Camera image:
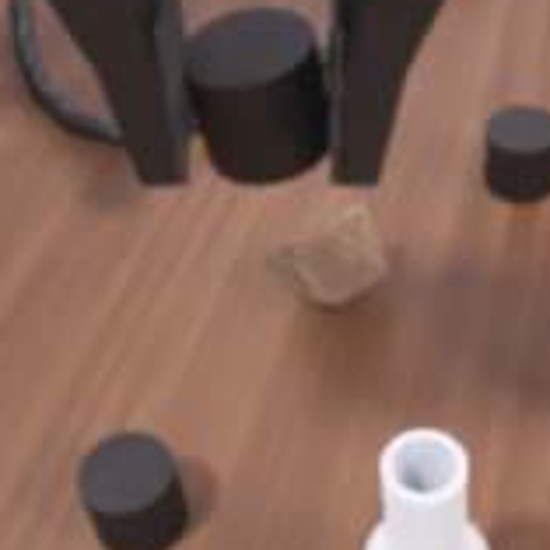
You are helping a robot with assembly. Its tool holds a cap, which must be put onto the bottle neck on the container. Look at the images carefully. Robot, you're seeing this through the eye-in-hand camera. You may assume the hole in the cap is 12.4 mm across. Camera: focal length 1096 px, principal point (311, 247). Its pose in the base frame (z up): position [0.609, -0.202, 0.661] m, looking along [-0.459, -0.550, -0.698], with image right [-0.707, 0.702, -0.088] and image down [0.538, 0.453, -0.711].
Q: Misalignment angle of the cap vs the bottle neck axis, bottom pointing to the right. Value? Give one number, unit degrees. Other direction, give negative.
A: 5

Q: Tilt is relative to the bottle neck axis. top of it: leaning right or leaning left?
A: left

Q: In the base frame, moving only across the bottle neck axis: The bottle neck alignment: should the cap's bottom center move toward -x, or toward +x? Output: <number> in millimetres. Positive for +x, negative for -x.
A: 6.1

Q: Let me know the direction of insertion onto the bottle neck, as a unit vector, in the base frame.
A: [0.00, 0.00, -1.00]

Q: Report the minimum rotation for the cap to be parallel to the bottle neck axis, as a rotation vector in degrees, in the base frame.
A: [-4, -3, 0]

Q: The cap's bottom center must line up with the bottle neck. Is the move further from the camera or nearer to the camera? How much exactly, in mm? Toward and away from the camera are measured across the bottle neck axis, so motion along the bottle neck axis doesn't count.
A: nearer, 26.1 mm

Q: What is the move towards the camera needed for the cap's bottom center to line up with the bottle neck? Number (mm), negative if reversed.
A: 26.1

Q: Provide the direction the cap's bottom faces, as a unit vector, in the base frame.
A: [-0.06, 0.07, -1.00]
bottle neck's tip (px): (424, 465)
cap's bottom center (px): (271, 143)
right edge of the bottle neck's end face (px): (466, 461)
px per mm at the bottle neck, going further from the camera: 6.6
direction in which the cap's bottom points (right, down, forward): [0.18, 0.71, 0.69]

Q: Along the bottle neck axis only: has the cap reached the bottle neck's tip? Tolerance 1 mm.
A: no
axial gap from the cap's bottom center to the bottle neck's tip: 34.3 mm
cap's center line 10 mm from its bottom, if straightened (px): (262, 78)
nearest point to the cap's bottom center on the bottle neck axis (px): (419, 282)
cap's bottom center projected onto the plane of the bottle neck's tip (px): (298, 325)
